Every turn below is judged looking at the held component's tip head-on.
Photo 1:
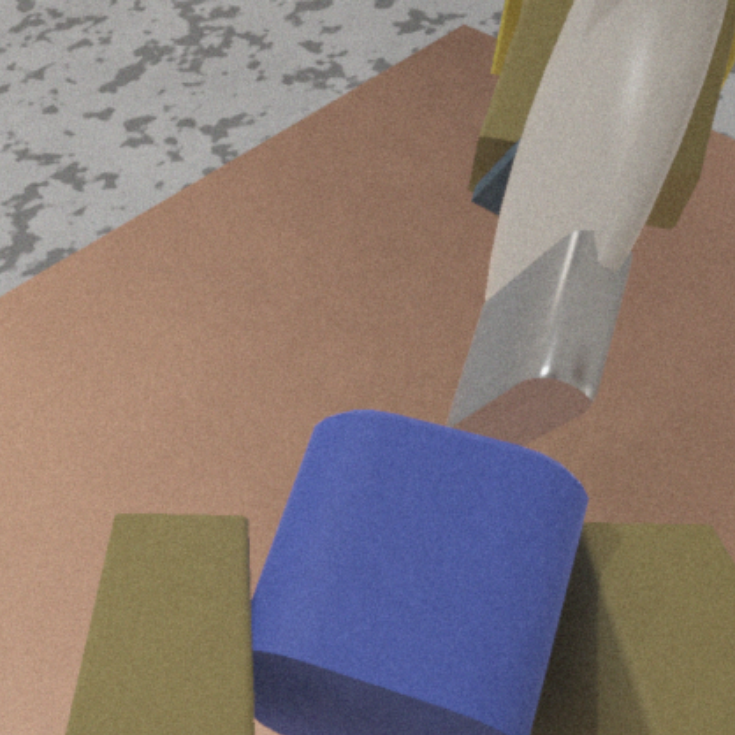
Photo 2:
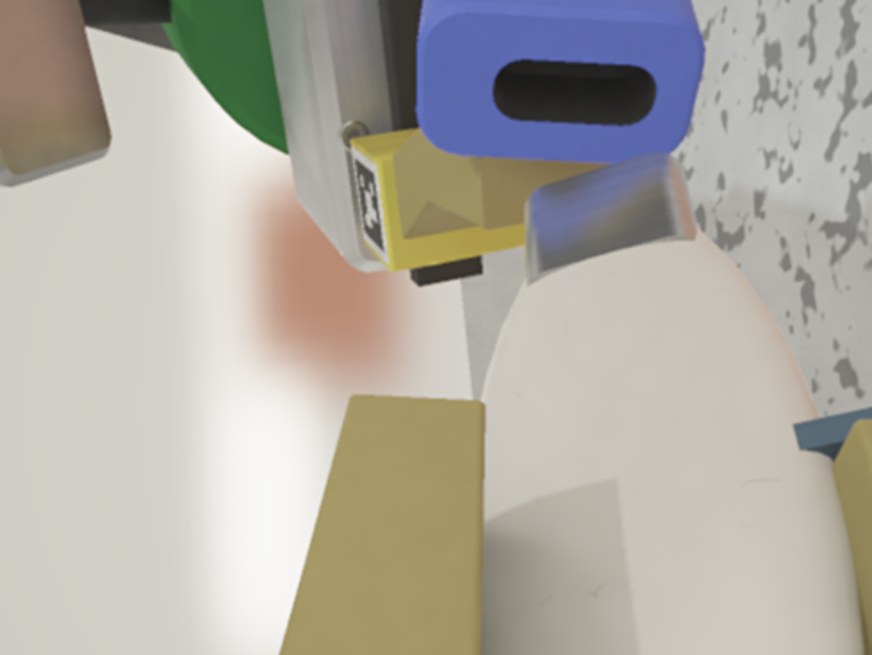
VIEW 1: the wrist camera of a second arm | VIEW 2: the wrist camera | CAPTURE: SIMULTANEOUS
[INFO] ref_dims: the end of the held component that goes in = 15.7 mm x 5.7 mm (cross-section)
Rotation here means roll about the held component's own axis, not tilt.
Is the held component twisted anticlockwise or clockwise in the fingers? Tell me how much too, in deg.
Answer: Clockwise, 24°
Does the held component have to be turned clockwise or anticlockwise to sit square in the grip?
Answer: Anticlockwise
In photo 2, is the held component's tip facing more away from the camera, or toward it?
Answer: Away
